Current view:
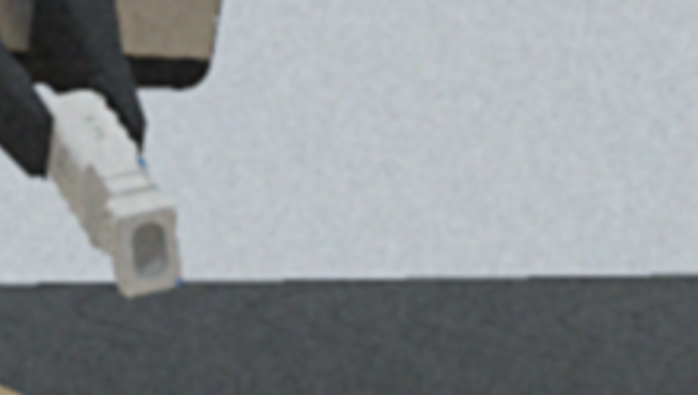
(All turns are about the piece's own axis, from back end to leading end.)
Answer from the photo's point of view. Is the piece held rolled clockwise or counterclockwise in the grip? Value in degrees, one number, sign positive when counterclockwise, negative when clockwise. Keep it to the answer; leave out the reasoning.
15

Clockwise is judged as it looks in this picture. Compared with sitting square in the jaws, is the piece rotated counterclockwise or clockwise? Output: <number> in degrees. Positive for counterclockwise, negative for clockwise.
15
